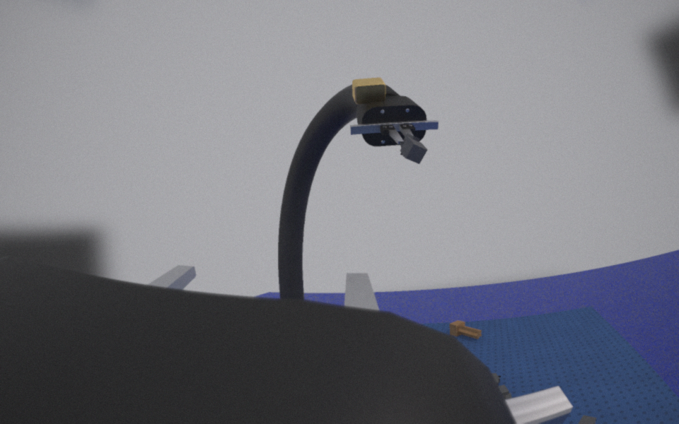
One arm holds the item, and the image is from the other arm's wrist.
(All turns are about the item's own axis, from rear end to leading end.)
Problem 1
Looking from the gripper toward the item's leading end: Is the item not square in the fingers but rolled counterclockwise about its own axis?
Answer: yes
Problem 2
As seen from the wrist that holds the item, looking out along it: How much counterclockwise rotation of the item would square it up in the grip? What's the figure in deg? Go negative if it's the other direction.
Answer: -28
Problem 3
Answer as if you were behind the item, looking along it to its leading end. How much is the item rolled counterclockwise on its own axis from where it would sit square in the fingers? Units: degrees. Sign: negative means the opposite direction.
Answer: +28
